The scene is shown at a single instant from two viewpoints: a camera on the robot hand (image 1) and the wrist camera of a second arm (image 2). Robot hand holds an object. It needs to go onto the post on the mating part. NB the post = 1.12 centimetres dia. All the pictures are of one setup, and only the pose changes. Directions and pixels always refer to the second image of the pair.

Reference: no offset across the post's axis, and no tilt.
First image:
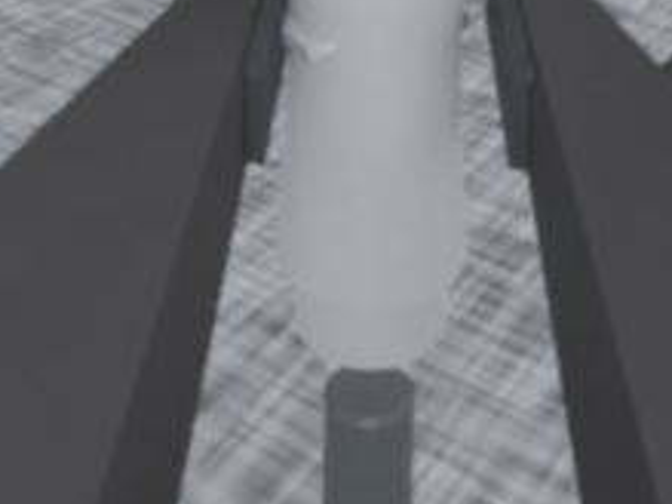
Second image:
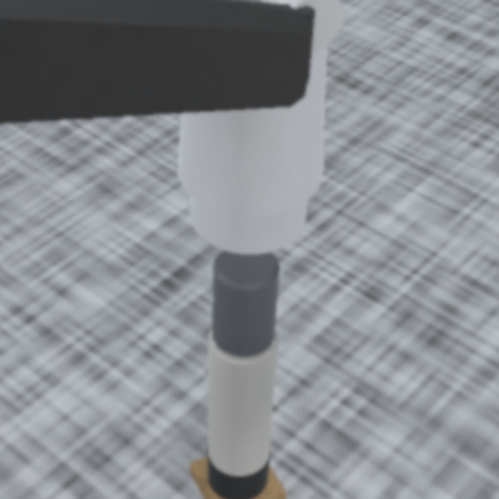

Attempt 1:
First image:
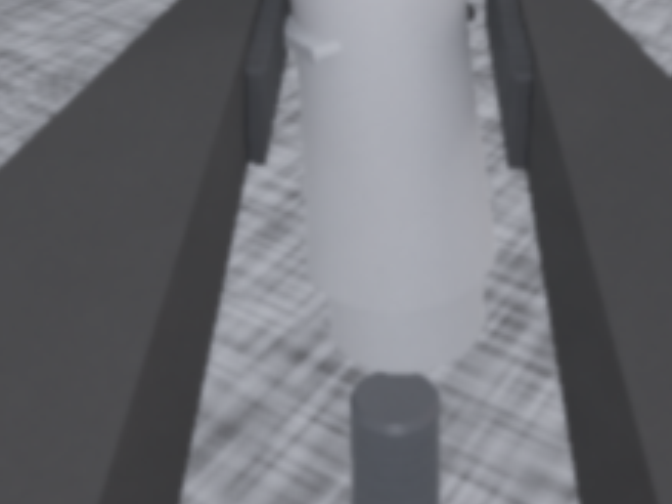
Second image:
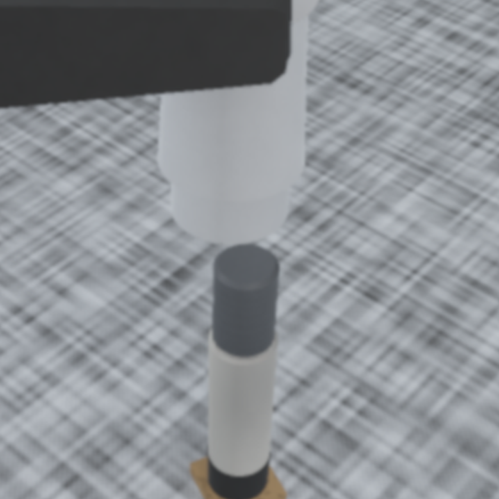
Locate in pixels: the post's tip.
[246, 263]

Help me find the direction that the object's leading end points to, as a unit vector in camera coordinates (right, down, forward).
[-0.02, 0.75, 0.66]
